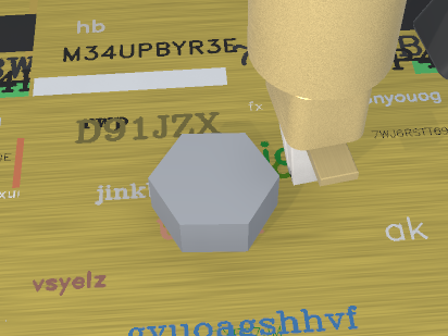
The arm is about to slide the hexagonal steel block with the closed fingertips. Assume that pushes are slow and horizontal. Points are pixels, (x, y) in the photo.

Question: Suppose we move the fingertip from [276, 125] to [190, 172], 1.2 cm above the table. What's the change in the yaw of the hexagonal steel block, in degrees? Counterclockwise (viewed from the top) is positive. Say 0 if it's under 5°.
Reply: 43
